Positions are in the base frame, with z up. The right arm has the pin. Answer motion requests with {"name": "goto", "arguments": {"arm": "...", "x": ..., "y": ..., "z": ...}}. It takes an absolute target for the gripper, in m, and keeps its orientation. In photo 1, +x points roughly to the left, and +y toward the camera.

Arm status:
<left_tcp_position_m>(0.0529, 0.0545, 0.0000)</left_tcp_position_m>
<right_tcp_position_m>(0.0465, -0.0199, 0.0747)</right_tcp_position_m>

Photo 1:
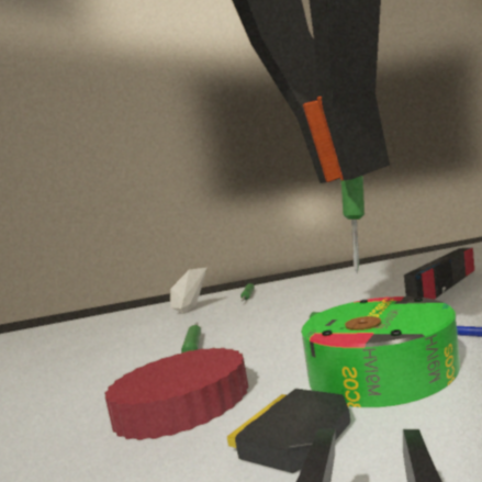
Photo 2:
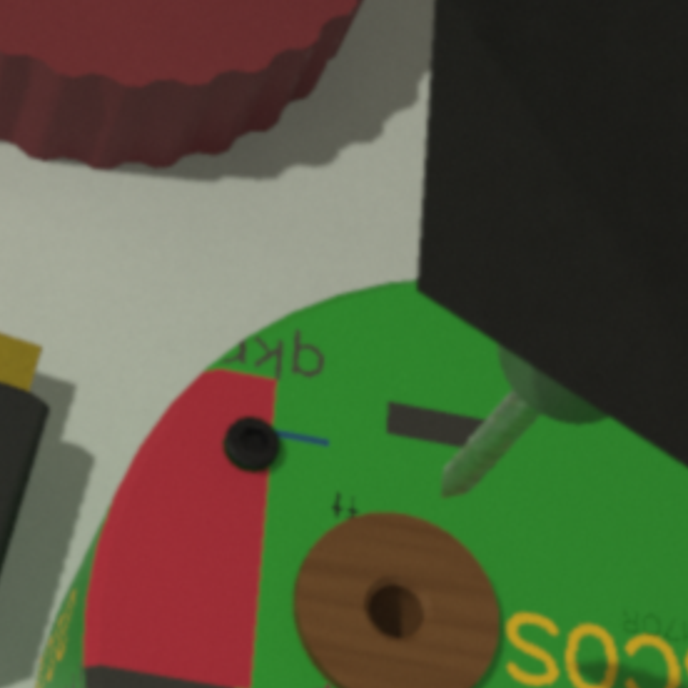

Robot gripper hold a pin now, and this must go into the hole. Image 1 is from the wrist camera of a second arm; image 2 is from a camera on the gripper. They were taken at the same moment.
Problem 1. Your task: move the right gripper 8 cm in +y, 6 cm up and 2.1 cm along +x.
{"name": "goto", "arguments": {"arm": "right", "x": 0.0675, "y": 0.0601, "z": 0.1347}}
